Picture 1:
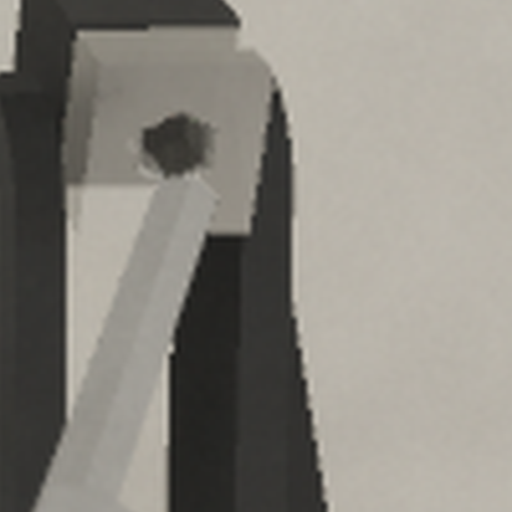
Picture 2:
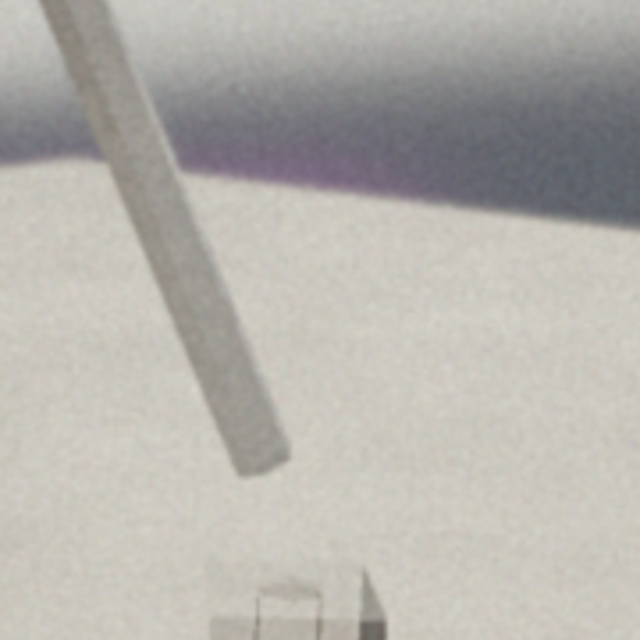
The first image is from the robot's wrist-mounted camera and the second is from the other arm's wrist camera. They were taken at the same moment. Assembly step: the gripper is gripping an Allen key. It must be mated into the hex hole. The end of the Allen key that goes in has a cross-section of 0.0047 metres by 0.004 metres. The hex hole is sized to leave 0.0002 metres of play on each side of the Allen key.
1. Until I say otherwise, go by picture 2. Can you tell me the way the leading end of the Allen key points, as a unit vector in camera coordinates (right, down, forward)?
[0.42, 0.86, 0.29]
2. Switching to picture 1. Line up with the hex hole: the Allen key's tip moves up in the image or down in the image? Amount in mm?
0 mm
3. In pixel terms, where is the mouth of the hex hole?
[175, 150]
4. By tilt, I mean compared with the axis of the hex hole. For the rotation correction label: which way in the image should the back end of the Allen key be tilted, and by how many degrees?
Right, 24°
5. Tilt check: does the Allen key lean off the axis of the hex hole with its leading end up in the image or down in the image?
up
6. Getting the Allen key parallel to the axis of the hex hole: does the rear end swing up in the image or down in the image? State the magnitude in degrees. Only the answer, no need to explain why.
4° up
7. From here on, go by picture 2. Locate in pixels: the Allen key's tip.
[266, 465]
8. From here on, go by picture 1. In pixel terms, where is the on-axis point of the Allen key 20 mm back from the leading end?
[132, 344]
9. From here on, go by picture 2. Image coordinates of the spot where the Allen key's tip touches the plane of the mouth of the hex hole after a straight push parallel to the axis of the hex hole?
[260, 586]
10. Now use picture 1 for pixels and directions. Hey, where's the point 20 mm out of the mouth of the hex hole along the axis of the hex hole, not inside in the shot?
[263, 276]
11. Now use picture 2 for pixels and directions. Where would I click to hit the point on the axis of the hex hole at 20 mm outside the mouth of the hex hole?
[305, 317]
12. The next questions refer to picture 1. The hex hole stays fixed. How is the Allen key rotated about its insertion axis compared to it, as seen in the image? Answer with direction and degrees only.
clockwise 10 degrees
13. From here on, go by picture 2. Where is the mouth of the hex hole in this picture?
[290, 588]
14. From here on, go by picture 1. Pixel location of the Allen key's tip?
[182, 201]
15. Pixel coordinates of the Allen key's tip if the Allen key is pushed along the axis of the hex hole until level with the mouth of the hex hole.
[145, 147]
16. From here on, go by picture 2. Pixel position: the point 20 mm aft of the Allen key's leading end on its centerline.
[161, 211]
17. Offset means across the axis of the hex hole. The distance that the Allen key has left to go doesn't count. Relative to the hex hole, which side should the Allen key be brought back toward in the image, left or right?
Right
